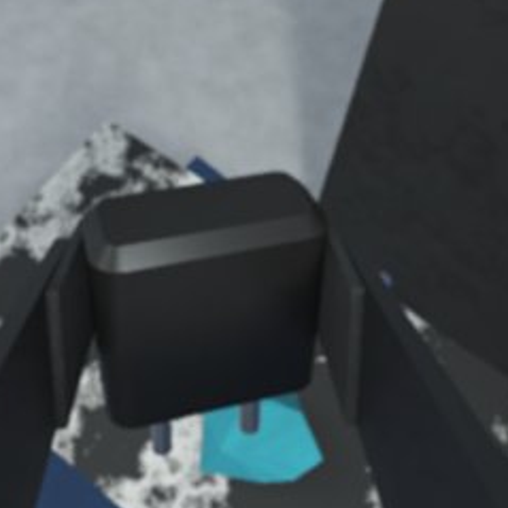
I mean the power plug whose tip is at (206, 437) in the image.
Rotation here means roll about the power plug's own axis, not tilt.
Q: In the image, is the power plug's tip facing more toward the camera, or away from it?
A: Away
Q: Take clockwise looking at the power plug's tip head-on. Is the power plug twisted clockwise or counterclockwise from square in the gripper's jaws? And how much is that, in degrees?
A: Clockwise, 14.7 degrees
